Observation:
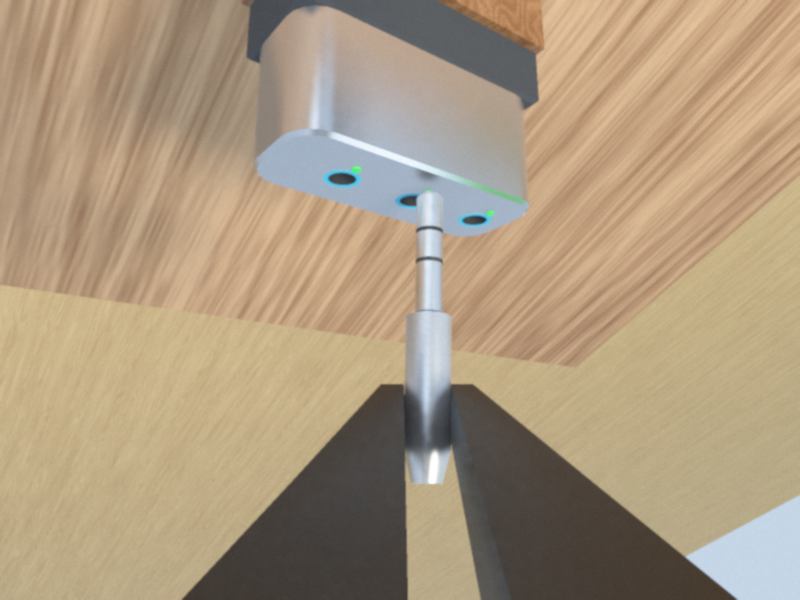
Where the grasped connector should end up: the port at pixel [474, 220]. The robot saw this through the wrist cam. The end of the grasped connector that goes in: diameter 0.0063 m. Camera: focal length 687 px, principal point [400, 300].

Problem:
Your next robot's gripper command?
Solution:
Shift the grasped connector 11.0 mm to the right and 22.0 mm away from the viewer. Then push it straight in.
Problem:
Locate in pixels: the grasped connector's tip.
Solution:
[429, 195]
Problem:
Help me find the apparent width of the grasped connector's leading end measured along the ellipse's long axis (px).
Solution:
19 px
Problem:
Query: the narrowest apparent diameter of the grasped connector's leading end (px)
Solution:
8 px
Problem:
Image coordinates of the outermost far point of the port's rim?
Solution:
[474, 224]
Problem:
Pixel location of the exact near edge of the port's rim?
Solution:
[474, 215]
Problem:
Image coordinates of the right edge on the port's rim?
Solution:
[486, 219]
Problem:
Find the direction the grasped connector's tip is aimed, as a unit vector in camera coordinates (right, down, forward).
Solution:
[0.02, -0.96, 0.28]
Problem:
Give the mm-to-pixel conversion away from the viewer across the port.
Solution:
1.5
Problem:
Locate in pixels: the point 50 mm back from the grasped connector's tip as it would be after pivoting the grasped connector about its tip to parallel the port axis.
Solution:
[432, 406]
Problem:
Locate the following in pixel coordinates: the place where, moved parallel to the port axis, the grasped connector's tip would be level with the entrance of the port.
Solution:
[429, 185]
